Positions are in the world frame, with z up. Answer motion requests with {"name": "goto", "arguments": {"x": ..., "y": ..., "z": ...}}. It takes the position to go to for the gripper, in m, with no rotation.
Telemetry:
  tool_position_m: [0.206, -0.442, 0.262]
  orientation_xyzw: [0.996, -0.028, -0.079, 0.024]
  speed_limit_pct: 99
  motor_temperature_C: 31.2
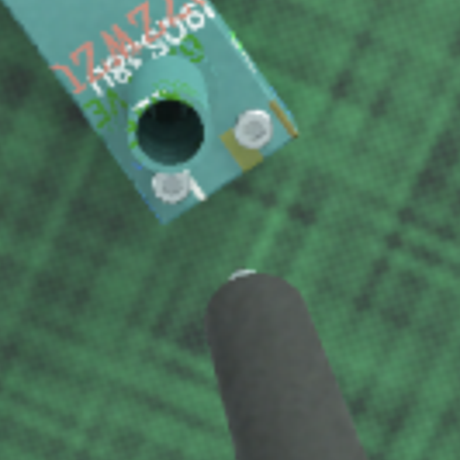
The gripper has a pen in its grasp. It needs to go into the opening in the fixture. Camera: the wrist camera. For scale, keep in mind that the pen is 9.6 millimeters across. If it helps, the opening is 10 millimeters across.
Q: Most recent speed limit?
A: 99%

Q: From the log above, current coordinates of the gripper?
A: [0.206, -0.442, 0.262]
